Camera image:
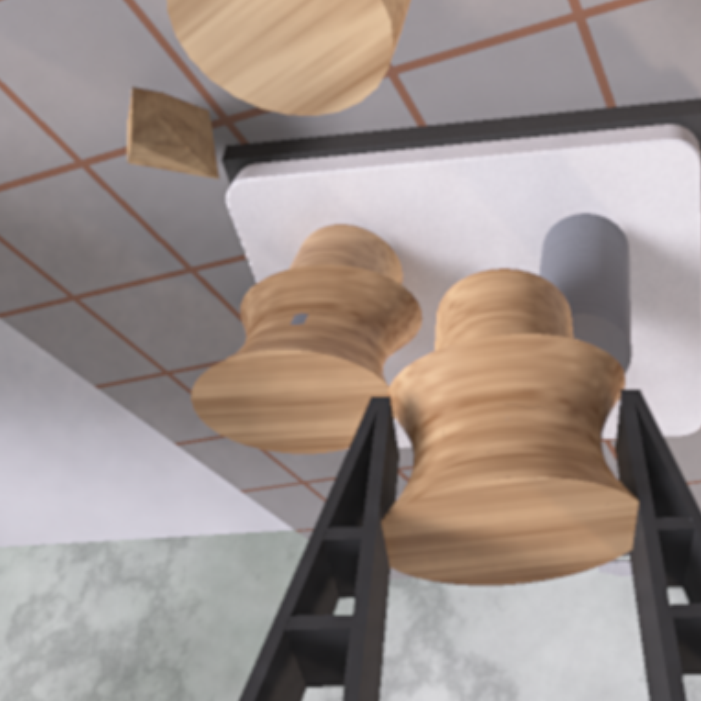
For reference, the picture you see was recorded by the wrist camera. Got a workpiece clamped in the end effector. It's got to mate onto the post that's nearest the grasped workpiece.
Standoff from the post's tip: 2 mm
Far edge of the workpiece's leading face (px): (500, 367)
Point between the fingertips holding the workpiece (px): (506, 423)
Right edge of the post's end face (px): (631, 360)
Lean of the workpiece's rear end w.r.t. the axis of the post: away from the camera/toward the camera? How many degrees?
5° away
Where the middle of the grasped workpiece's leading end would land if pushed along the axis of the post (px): (504, 313)
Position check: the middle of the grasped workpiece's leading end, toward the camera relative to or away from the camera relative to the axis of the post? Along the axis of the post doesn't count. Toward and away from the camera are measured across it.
Toward
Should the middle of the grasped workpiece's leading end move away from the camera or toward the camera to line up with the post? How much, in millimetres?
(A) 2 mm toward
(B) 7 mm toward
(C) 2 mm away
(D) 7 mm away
D
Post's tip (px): (580, 355)
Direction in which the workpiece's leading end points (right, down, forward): [-0.03, -0.69, 0.72]
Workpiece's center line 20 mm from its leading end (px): (506, 412)
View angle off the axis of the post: 38°
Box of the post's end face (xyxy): [529, 313, 631, 394]
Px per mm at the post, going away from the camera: 4.8
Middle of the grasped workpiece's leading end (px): (503, 320)
